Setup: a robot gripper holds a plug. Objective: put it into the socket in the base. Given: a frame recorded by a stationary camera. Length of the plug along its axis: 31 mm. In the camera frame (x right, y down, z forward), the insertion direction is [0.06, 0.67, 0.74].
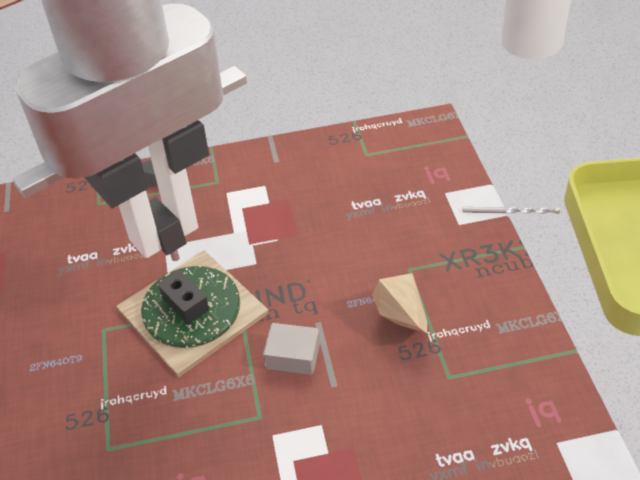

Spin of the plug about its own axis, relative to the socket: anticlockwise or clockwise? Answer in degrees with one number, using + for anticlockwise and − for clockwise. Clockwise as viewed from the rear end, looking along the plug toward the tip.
-2

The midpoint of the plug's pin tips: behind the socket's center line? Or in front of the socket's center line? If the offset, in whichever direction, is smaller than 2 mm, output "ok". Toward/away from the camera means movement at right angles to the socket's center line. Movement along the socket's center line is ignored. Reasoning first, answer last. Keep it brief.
Tip at (170, 252), socket at (181, 290)
Gap along the axis ≈ 32.7 mm
Pushed straight in, it lands at (180, 289)
Its miss has a component of 1.3 px away from the viewer
Scale that way ≈ 1.29 px/mm
Offset = 1.3 / 1.29 = 1.0 mm
Final answer: ok

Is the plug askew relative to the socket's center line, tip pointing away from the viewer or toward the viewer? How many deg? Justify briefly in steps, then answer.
If it were straight, the plug would be seen about 43° from end-on
It's seen about 45° from end-on
Its rear end leans 45 - 43 = 2° away from the viewer, so its tip points toward the viewer
Final answer: Toward, 2°
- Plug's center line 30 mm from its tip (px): (157, 215)
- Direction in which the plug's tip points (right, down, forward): [0.10, 0.68, 0.73]
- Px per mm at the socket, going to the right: 1.7
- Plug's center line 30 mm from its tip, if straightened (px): (159, 215)
